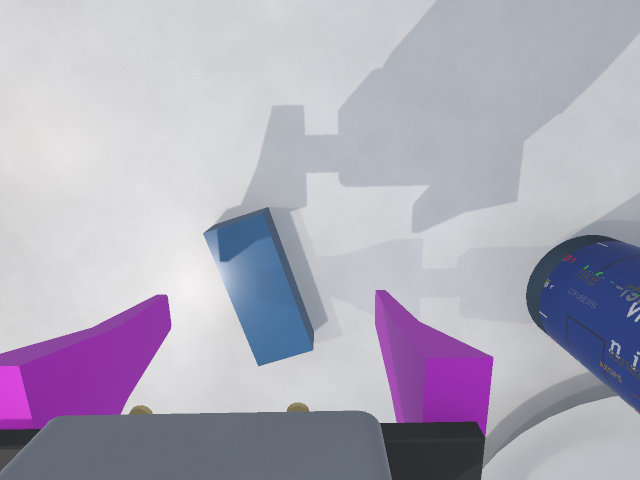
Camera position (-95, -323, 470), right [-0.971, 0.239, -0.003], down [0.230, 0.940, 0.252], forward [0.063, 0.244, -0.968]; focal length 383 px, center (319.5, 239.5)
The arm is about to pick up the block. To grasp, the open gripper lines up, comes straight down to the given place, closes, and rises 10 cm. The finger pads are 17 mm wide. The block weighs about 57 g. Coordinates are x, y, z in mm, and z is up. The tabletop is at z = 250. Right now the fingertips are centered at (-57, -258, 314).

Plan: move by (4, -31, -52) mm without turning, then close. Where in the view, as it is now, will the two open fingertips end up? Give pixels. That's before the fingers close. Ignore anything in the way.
(179, 221) and (343, 217)

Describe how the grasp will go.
It's held firmly, and lifts cleanly.

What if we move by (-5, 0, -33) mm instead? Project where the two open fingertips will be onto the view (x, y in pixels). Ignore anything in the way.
(202, 281) and (375, 278)

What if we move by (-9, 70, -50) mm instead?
(252, 374) and (401, 371)
